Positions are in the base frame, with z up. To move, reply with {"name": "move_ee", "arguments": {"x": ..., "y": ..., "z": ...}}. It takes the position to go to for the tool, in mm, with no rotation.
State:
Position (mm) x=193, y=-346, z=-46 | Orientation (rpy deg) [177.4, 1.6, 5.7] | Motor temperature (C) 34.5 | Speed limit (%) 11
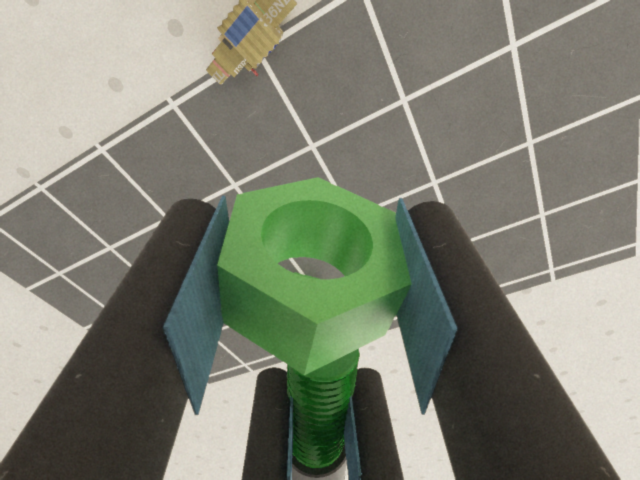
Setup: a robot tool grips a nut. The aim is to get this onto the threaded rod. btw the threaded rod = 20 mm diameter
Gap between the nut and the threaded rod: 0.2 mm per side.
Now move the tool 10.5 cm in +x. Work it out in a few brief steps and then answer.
Now at x=193, y=-346, z=-46
Move by x=105, y=0, z=0
x: 193 + 105 = 298
y: -346 + 0 = -346
z: -46 + 0 = -46
Answer: {"name": "move_ee", "arguments": {"x": 298, "y": -346, "z": -46}}
